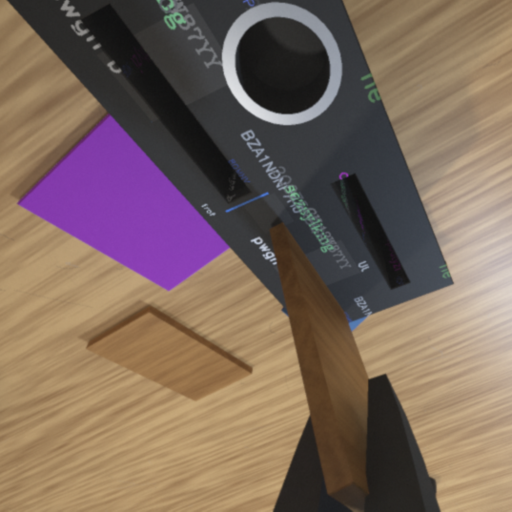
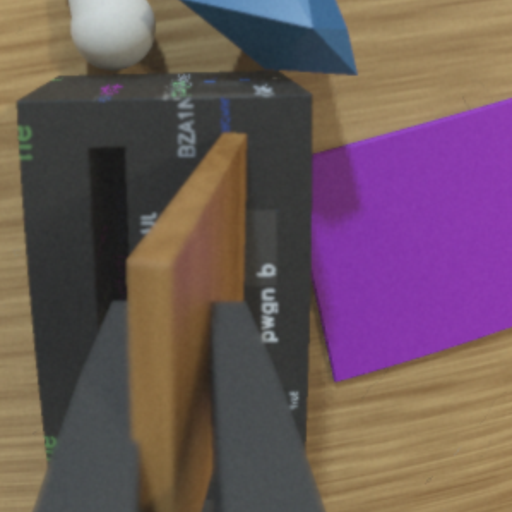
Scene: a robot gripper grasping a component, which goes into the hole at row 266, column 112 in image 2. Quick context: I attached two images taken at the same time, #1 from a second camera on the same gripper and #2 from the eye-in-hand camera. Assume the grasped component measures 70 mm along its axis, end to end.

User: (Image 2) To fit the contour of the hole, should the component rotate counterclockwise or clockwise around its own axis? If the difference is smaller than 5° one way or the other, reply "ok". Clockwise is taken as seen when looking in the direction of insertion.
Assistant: ok
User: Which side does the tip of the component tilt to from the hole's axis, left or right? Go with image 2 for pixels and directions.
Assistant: right
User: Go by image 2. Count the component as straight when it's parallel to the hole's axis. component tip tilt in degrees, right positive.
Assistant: 10.3
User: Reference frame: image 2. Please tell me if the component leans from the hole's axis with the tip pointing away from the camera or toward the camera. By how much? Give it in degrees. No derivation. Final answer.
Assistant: toward, 0.5°
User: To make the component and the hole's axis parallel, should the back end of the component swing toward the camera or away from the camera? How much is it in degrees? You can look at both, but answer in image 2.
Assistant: toward, 0.5°
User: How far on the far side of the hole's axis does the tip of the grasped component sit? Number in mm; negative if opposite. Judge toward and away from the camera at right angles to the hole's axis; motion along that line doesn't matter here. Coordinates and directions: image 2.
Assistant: -4.7
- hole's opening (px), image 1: [375, 239]
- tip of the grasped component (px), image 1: [311, 275]
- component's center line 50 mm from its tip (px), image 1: [357, 424]
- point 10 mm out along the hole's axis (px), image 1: [380, 262]
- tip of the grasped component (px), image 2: [233, 247]
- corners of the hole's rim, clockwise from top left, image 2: [88, 148], [124, 147], [135, 374], [101, 374]
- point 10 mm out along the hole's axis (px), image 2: [107, 286]
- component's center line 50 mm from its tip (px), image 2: [186, 372]
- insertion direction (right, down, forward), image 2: [-0.02, -0.10, 1.00]
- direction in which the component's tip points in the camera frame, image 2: [0.16, -0.10, 0.98]
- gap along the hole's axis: 0.6 mm
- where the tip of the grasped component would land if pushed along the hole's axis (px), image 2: [233, 246]
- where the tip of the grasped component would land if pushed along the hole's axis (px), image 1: [311, 274]
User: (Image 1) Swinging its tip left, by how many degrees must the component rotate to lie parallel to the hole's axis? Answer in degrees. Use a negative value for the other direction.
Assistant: -9.8
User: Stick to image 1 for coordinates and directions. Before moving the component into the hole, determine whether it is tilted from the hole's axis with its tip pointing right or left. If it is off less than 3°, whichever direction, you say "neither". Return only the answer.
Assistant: left
